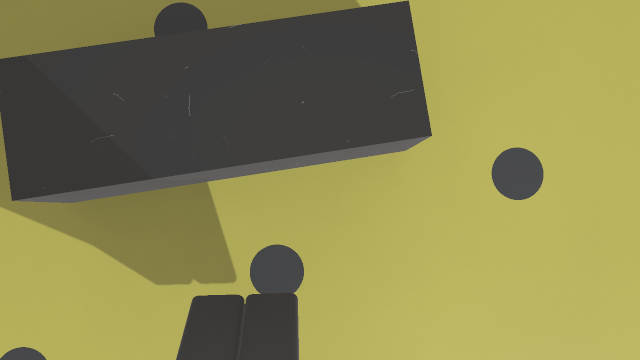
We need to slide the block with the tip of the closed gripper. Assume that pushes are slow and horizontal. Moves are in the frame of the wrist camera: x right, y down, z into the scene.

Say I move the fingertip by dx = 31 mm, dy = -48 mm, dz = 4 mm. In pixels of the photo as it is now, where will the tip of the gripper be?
(412, 86)

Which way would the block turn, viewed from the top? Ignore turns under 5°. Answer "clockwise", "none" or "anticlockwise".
anticlockwise

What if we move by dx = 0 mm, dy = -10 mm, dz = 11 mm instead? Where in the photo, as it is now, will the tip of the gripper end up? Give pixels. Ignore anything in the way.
(255, 275)

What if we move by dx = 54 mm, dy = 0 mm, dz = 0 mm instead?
(539, 338)

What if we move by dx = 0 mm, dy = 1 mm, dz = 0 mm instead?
(248, 345)
